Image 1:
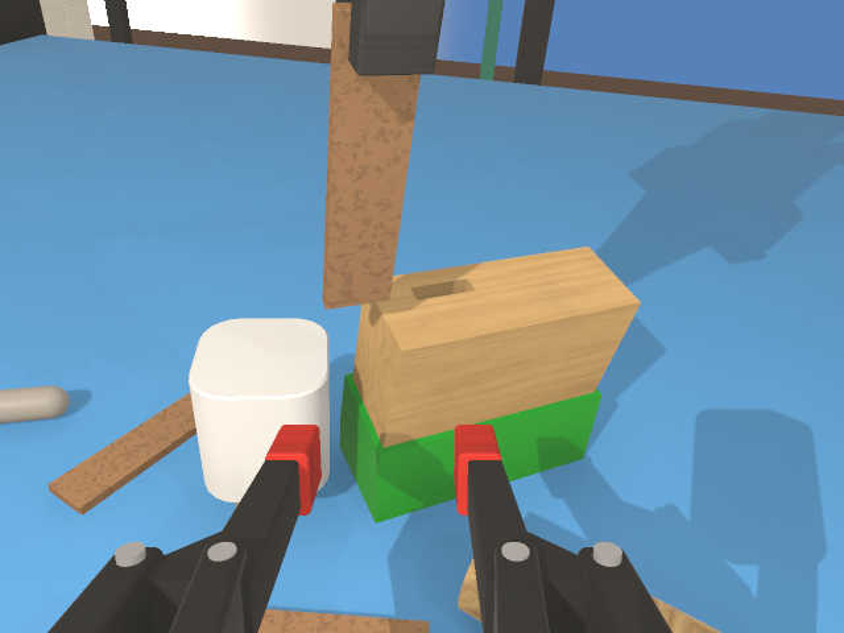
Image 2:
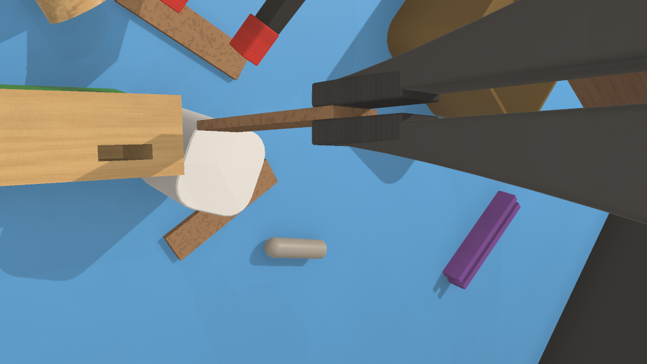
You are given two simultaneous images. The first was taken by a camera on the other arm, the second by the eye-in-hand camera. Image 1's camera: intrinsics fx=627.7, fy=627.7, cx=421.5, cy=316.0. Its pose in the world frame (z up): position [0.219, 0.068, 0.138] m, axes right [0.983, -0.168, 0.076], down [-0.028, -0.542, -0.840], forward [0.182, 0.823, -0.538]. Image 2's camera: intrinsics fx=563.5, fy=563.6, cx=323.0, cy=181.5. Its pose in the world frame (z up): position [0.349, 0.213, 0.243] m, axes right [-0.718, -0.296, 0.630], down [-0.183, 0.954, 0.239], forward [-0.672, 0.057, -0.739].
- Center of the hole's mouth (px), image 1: (443, 289)
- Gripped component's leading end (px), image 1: (356, 300)
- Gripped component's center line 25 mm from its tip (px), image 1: (362, 229)
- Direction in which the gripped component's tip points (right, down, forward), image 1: [-0.14, 0.71, 0.70]
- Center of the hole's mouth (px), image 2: (126, 152)
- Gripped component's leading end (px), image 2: (217, 126)
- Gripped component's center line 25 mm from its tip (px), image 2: (253, 123)
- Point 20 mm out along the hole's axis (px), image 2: (147, 152)
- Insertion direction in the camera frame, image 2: [-0.64, -0.05, 0.77]
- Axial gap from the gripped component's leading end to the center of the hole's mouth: 1.0 cm
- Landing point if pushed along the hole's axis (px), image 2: (205, 127)
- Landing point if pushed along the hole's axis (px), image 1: (353, 326)

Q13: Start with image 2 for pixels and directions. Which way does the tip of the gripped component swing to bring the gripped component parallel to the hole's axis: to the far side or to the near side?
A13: Far side

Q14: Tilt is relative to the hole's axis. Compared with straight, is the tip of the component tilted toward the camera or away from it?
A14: The tip is tilted 2° toward the camera.

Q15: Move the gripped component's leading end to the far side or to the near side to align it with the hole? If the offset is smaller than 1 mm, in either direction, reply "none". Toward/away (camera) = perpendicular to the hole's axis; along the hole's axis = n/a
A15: Near side

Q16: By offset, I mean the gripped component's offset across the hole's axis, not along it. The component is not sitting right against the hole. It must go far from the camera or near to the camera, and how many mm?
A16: Near to the camera, by 33 mm.

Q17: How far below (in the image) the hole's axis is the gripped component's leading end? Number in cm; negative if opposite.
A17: -0.9

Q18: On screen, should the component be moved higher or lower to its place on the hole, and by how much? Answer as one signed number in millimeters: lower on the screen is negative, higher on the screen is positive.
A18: -9 mm

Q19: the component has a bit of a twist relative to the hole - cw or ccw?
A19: cw

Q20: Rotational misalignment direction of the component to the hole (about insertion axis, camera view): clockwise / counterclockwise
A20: clockwise

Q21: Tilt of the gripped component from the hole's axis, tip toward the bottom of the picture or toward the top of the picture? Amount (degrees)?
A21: 1° down

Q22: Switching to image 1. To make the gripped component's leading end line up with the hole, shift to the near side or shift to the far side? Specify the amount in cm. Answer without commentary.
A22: 2.4 cm to the far side

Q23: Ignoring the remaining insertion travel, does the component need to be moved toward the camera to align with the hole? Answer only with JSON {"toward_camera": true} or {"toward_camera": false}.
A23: {"toward_camera": false}
